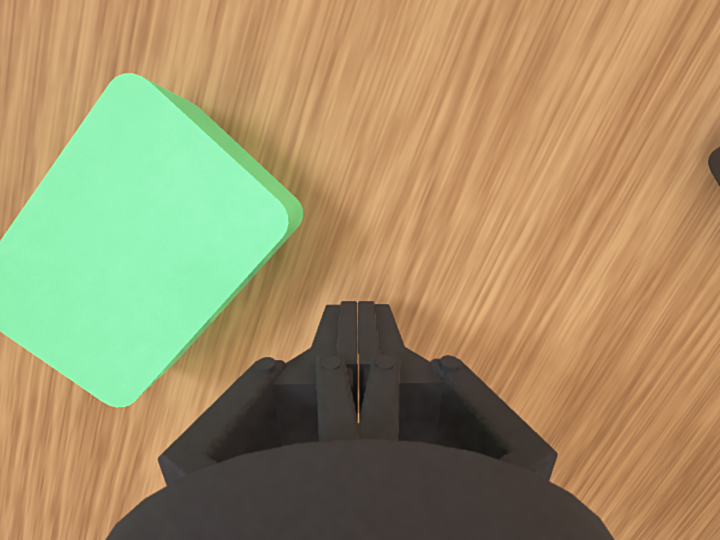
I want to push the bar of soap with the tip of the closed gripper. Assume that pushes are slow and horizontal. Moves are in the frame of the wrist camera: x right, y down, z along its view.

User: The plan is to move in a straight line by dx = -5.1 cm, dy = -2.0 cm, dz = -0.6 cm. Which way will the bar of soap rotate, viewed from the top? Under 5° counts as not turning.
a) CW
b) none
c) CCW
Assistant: b

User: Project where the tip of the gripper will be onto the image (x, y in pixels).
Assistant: (200, 273)

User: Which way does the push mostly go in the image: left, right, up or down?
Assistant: left

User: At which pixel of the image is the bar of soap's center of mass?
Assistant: (151, 253)

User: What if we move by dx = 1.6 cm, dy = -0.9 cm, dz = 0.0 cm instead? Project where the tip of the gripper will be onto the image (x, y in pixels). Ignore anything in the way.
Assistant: (404, 303)

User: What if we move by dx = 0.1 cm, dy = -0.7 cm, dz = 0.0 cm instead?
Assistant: (359, 311)
